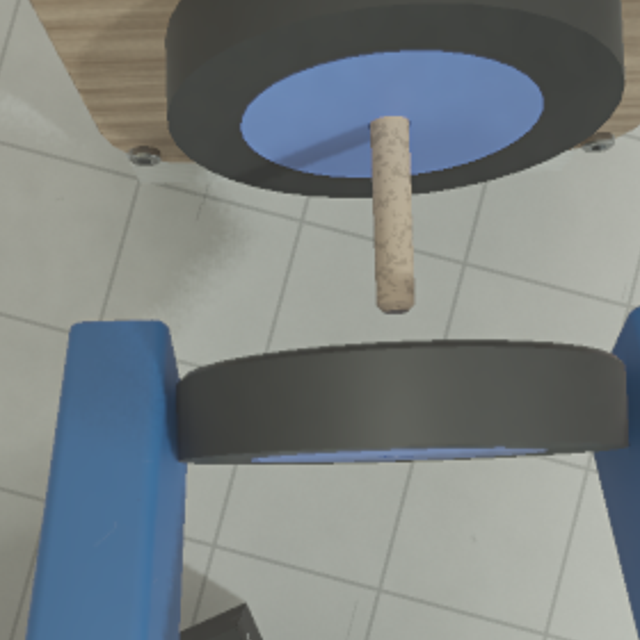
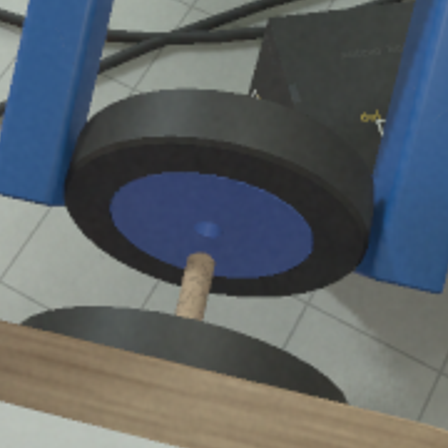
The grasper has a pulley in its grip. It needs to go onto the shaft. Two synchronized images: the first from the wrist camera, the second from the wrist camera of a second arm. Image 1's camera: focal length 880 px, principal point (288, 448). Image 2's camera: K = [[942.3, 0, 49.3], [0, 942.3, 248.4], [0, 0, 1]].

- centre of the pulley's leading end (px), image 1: (393, 375)
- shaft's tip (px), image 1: (395, 312)
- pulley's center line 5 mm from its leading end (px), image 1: (395, 417)
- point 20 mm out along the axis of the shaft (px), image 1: (402, 483)
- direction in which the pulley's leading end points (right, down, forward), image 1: [-0.03, -1.00, 0.05]
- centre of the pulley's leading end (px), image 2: (208, 229)
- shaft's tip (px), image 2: (202, 256)
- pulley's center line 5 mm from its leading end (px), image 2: (214, 204)
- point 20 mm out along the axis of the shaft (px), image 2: (224, 156)
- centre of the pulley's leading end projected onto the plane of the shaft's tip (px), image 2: (200, 265)
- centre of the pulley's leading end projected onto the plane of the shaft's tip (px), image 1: (391, 317)
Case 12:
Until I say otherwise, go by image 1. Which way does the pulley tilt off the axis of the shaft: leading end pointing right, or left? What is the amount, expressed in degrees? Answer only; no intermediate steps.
0°
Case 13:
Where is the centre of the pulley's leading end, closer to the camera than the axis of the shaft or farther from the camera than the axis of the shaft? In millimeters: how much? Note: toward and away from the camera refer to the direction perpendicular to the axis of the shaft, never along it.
farther, 3.4 mm
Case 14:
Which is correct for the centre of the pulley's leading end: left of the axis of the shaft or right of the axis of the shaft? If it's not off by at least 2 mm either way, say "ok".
ok
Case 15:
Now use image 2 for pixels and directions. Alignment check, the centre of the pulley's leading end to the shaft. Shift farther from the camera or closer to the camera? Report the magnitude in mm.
closer, 3.5 mm
